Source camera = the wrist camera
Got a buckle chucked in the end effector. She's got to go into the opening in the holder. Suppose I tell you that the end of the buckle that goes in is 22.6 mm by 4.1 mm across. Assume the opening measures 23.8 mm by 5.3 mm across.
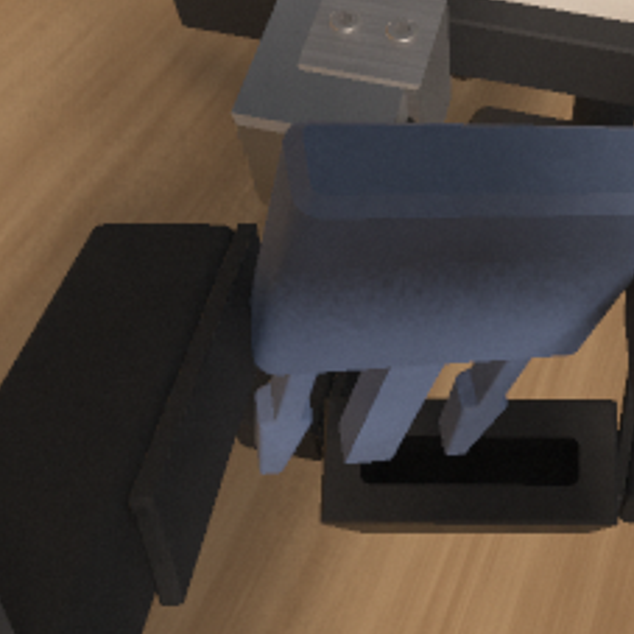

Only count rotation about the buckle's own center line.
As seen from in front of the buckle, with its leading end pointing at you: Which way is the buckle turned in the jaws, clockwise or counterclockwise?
Clockwise
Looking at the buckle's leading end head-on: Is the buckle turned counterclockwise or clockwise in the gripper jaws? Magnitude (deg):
13° clockwise
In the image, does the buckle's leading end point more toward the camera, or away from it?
Away
